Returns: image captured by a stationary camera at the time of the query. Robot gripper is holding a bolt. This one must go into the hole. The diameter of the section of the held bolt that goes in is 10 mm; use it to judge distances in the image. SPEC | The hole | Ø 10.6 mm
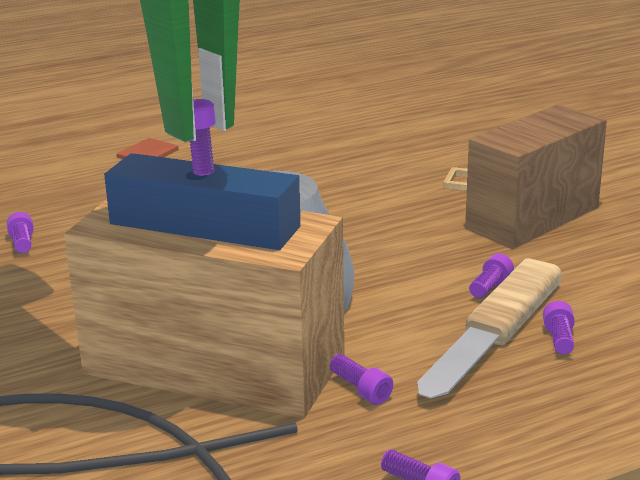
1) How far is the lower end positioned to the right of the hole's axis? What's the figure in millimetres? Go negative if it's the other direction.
3
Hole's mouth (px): [196, 175]
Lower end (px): [203, 171]
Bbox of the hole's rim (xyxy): [184, 170, 208, 179]
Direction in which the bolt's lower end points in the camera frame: [0.06, 0.90, 0.43]
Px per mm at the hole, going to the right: 2.2
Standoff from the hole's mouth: 2 mm
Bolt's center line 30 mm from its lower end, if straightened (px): [199, 110]
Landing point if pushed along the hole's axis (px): [204, 176]
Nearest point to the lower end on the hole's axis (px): [196, 170]
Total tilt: 3°
